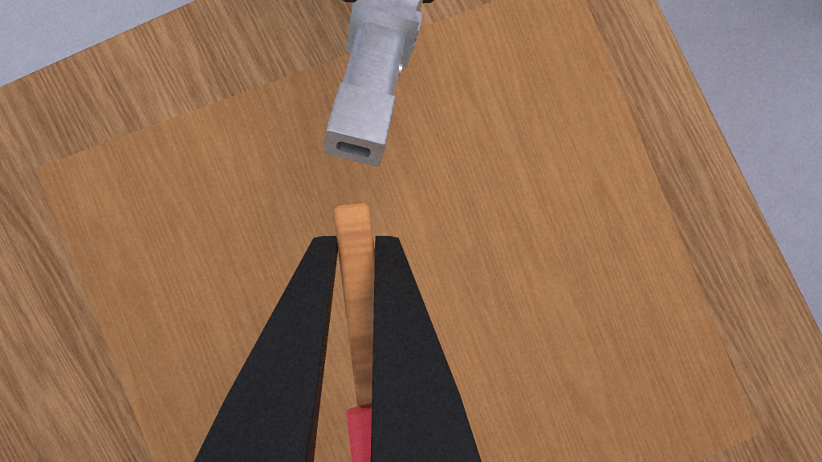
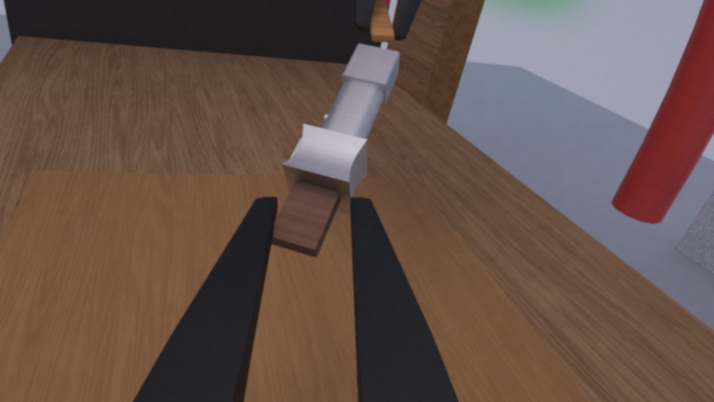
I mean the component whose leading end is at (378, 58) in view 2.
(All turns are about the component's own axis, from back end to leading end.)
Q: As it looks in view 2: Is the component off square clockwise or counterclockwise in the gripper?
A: counterclockwise
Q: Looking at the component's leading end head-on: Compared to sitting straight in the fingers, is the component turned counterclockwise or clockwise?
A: clockwise
